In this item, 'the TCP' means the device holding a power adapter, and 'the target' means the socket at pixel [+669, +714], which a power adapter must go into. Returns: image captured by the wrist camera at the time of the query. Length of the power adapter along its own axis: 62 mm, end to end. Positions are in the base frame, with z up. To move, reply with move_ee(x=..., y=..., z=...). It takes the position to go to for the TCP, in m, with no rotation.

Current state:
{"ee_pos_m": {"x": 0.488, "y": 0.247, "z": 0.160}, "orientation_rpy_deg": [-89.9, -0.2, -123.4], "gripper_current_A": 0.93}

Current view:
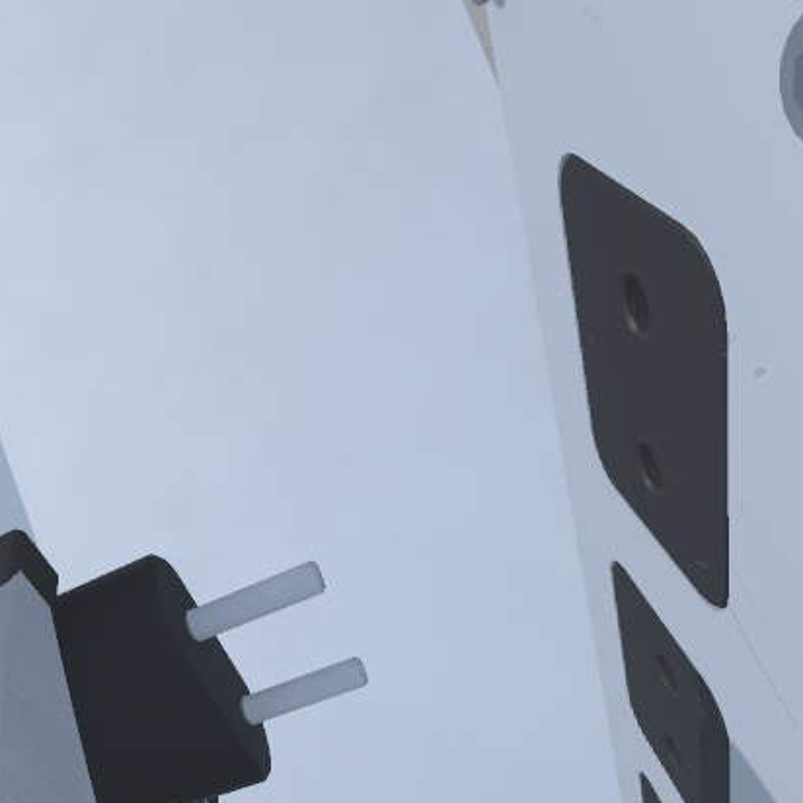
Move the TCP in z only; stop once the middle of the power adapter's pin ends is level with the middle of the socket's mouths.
move_ee(x=0.488, y=0.247, z=0.124)

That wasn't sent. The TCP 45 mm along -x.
move_ee(x=0.443, y=0.247, z=0.160)
